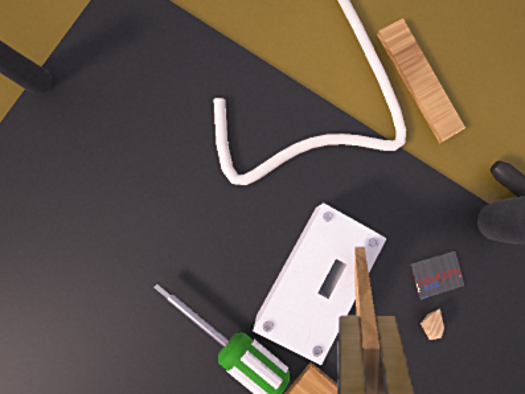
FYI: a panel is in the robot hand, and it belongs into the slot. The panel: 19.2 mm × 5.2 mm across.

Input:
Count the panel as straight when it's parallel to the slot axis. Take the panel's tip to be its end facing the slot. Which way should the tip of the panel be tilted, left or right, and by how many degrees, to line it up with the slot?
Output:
Left, 9 degrees
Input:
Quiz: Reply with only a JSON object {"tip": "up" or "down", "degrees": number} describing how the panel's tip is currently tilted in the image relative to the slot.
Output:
{"tip": "up", "degrees": 20}
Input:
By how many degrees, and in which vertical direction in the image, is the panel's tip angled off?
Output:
20° up
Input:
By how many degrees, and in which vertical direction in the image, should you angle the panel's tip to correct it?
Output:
20° down
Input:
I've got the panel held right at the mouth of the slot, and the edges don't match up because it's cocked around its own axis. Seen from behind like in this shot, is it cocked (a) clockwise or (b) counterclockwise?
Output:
b
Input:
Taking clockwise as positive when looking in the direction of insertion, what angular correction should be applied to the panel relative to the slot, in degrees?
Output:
30°
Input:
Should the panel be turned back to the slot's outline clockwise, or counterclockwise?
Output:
clockwise
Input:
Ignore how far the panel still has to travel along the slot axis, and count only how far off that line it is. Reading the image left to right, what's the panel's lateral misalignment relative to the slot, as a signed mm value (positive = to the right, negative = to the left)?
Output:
+14 mm
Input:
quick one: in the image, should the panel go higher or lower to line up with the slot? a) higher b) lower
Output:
b
